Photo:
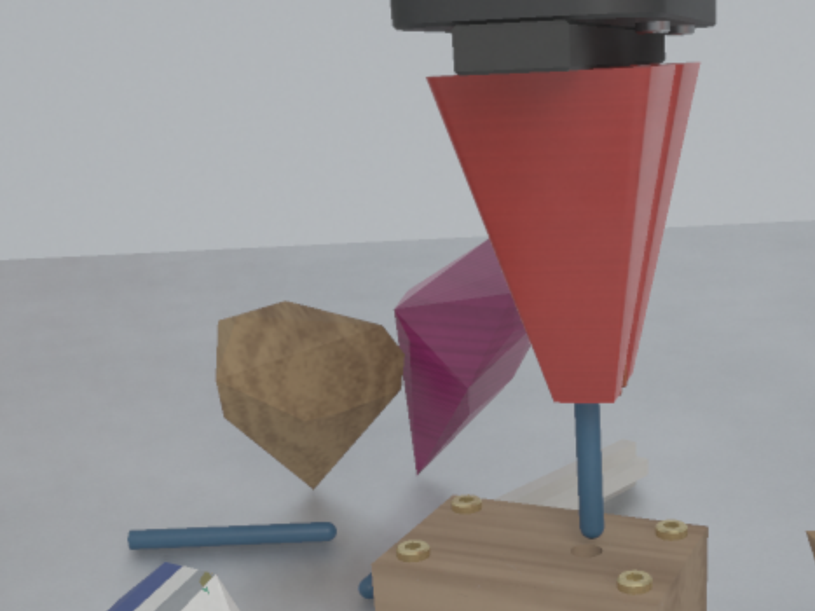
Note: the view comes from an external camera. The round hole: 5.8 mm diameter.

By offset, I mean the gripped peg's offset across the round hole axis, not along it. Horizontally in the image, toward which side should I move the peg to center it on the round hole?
The left.

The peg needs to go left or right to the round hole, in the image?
Left

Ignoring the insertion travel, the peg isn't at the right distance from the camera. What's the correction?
Bring it closer to the camera.

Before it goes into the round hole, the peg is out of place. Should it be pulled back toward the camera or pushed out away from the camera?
Pulled back

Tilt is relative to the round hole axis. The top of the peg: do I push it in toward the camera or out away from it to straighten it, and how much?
In toward the camera, 3 degrees
